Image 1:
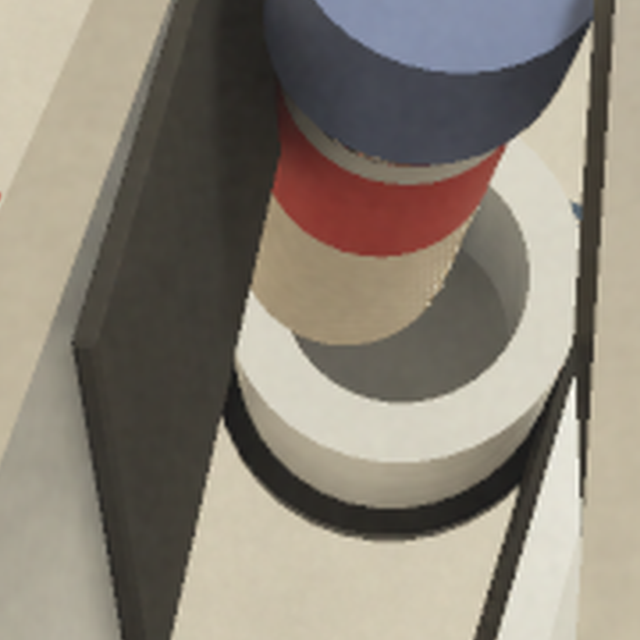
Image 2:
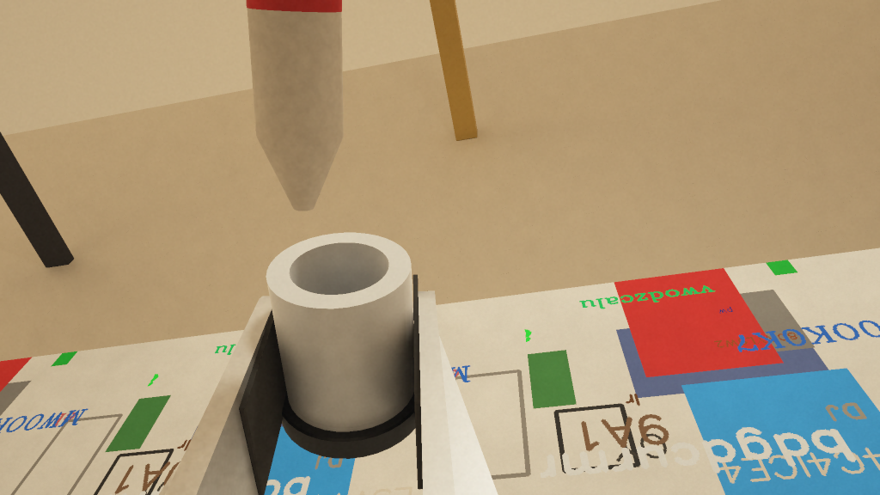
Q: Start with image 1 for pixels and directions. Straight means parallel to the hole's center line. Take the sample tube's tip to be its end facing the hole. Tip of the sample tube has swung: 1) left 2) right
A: 1

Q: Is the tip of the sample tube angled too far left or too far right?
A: Too far left

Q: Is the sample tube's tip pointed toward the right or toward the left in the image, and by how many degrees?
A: Toward the left, 5.3°

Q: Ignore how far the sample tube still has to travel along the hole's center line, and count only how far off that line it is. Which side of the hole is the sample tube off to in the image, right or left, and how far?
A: Left, 3.8 mm

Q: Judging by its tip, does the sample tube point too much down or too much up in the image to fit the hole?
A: down

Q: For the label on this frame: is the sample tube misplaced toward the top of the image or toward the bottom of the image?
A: Bottom
